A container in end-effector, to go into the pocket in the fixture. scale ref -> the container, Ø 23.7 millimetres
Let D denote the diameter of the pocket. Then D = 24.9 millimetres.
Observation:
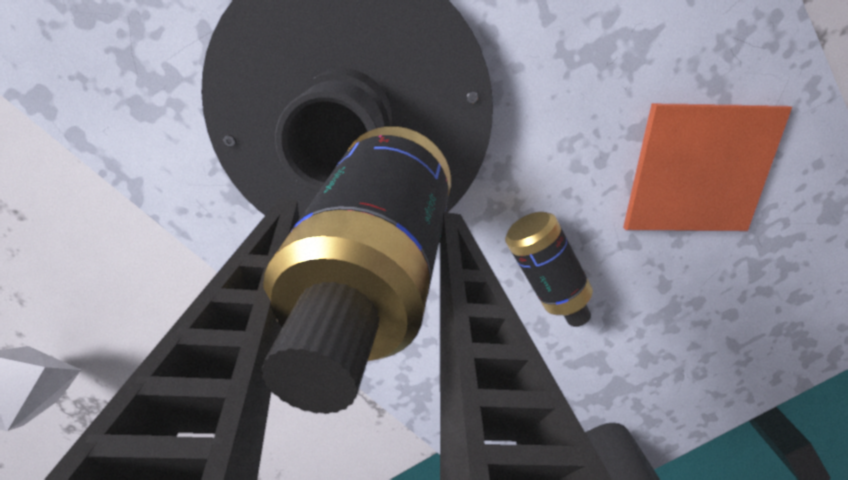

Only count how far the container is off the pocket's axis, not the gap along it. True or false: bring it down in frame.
True

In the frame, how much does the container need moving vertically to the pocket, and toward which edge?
2.8 mm, toward the bottom edge

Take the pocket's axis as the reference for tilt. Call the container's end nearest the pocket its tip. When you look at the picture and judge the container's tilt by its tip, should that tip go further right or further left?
The tip should go further left.

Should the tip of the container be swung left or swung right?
It should be swung left.

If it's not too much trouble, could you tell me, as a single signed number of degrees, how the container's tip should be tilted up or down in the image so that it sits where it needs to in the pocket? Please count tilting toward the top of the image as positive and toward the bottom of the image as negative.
-8°

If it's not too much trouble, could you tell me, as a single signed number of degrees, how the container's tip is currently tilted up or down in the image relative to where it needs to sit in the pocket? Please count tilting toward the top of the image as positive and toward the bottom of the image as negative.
+8°

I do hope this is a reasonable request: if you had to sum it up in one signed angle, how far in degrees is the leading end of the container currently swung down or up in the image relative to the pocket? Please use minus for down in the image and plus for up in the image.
+8°

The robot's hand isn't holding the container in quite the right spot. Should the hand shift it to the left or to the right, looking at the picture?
It should shift it to the left.

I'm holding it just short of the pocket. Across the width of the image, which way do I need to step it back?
To the left.
